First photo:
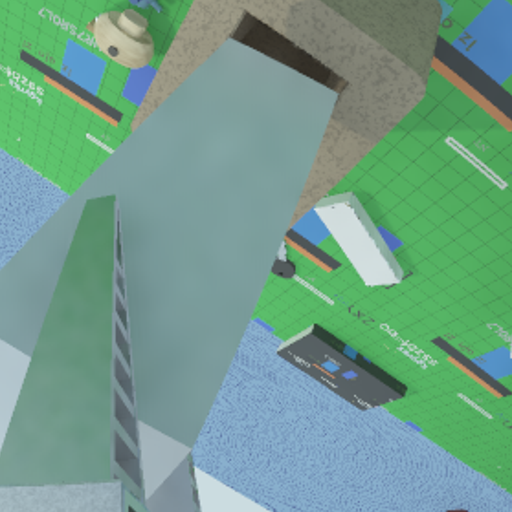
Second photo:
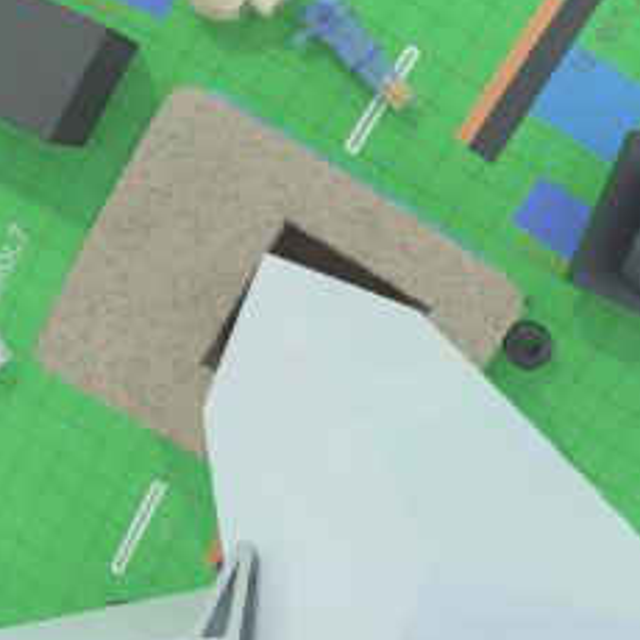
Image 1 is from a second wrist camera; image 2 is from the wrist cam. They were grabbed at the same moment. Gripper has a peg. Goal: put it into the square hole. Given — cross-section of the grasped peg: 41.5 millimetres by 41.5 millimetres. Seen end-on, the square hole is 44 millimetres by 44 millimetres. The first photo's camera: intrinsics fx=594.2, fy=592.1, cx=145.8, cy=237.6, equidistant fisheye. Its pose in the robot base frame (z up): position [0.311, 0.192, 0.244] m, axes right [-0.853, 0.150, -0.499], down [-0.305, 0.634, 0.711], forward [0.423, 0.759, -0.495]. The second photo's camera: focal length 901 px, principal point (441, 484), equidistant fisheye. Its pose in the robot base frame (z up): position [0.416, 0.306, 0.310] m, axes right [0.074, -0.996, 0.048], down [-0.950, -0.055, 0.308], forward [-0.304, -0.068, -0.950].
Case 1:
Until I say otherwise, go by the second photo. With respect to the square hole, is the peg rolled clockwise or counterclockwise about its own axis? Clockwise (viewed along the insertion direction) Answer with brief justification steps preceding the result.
Across its tip, its midline runs from (280, 433) to (344, 282)
Matched to the square hole, that would run from (268, 428) to (355, 287)
So it's rolled about 9° counterclockwise
Answer: Counterclockwise

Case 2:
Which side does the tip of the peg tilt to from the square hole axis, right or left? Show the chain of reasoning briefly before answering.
Tip at (310, 359)
50 mm back along its center line: (350, 438)
If it were straight, that would be at (307, 416)
The difference has a component of 42.0 px right
At about 5.15 px/mm, that's 42.0 / 5.15 = 8.2 mm
Its tail end leans asin(8.2 / 50) = 9° that way, so its tip points left
Answer: Left

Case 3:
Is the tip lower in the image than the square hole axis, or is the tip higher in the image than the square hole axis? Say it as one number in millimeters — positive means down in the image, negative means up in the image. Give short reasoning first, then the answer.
Tip at (310, 359), square hole at (315, 337)
Gap along the axis ≈ 15.8 mm
Pushed straight in, it lands at (311, 345)
Its miss has a component of 8.2 px down in the image
Scale that way ≈ 3.73 px/mm
Offset = 8.2 / 3.73 = 2.2 mm
Answer: 2.2

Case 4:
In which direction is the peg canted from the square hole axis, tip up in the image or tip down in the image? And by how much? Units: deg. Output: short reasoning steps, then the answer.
Tip at (310, 359)
50 mm back along its center line: (350, 438)
If it were straight, that would be at (307, 416)
The difference has a component of 25.0 px down in the image
At about 4.93 px/mm, that's 25.0 / 4.93 = 5.1 mm
Its tail end leans asin(5.1 / 50) = 6° that way, so its tip points up in the image
Answer: Up, 6°

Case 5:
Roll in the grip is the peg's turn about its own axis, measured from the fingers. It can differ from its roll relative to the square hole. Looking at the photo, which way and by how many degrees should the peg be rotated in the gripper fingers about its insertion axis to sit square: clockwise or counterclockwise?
counterclockwise, 26°

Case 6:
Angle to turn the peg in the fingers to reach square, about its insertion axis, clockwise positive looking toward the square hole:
-26°
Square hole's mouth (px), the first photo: (269, 88)
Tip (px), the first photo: (260, 112)
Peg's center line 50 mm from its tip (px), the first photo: (217, 181)
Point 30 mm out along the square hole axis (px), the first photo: (240, 131)
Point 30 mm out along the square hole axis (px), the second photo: (314, 363)
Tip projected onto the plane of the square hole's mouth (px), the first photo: (274, 91)

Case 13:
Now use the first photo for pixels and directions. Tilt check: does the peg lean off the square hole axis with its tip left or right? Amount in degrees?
0°

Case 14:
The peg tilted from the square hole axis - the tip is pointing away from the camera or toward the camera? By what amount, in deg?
Away, 11°

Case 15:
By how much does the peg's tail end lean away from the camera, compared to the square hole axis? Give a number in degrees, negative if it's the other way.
-11
